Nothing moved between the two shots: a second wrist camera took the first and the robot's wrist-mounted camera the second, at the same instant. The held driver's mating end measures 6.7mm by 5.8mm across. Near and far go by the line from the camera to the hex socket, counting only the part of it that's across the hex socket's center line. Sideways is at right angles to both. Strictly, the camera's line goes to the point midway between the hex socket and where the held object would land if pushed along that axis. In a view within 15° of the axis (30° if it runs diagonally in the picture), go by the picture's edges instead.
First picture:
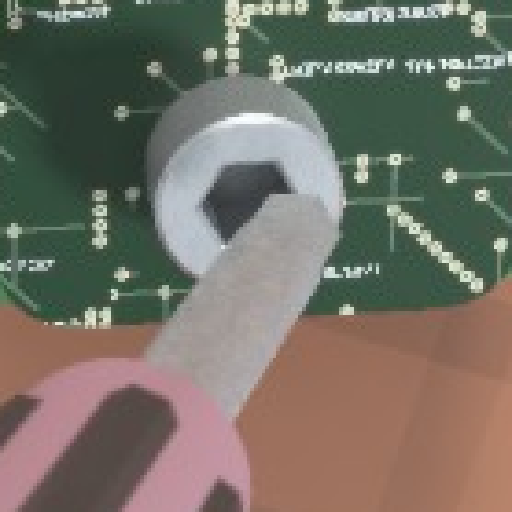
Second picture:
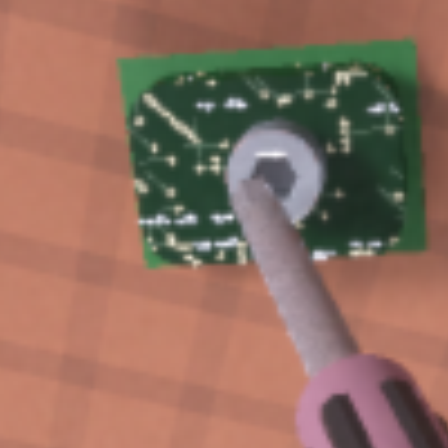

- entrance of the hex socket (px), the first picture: (249, 206)
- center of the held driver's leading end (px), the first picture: (295, 232)
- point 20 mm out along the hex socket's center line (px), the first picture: (283, 313)
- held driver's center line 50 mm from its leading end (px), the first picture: (171, 410)
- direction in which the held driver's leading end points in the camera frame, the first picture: [0.30, -0.35, 0.89]
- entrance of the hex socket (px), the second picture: (273, 178)
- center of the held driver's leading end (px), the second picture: (252, 197)
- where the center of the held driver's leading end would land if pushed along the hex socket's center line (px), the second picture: (258, 186)
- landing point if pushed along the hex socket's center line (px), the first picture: (281, 192)
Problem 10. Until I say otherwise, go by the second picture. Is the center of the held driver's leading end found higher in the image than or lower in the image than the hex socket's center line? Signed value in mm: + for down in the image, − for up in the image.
1.1
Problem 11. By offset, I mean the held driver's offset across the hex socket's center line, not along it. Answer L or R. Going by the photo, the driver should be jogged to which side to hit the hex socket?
R
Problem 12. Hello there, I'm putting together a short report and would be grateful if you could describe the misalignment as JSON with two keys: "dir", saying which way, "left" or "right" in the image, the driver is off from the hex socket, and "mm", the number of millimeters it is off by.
{"dir": "left", "mm": 2.2}
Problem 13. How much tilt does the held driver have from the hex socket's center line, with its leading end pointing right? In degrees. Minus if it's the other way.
-15.9
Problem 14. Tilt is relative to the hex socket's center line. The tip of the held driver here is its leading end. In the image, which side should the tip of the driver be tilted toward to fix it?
Right
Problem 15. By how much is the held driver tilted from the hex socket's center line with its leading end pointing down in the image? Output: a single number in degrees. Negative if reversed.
-9.2
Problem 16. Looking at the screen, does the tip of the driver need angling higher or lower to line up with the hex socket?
Lower
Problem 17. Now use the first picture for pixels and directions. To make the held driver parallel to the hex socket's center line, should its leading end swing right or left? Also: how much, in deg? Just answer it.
left, 11.4 deg
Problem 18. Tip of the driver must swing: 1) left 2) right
1
